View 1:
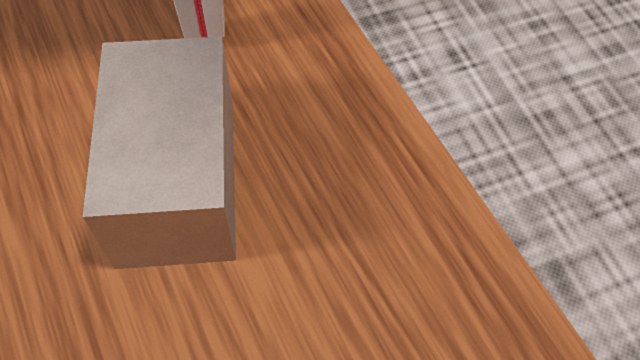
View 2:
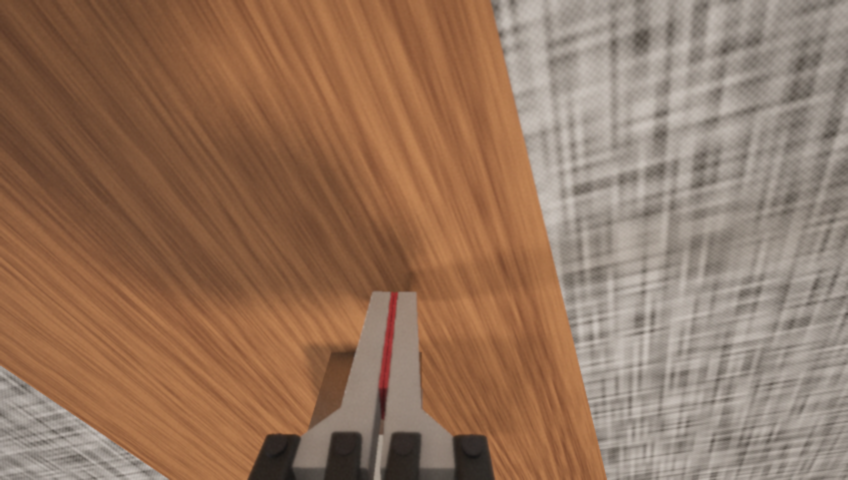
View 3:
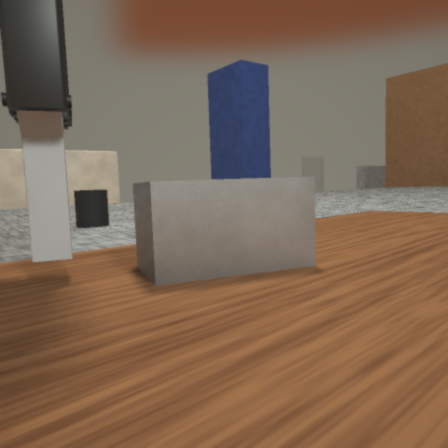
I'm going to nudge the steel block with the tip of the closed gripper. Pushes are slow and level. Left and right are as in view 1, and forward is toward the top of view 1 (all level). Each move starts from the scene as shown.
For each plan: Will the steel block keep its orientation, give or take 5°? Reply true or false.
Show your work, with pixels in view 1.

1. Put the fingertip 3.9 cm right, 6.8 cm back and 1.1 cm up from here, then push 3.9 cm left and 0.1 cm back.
Center of mass: (169, 151)
Path: (297, 147) to (183, 149)
The line of the push goes through the center of mass.
That leaves almost no lever to turn it.
Answer: true

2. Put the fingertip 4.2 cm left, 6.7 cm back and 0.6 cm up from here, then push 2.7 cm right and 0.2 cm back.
Center of mass: (169, 151)
Path: (64, 151) to (140, 155)
The line of the push goes through the center of mass.
That leaves almost no lever to turn it.
Answer: true

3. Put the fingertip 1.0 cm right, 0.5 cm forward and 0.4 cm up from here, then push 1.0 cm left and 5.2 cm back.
Center of mass: (169, 151)
Path: (230, 9) to (191, 110)
The line of the push goes through the center of mass.
That leaves almost no lever to turn it.
Answer: true
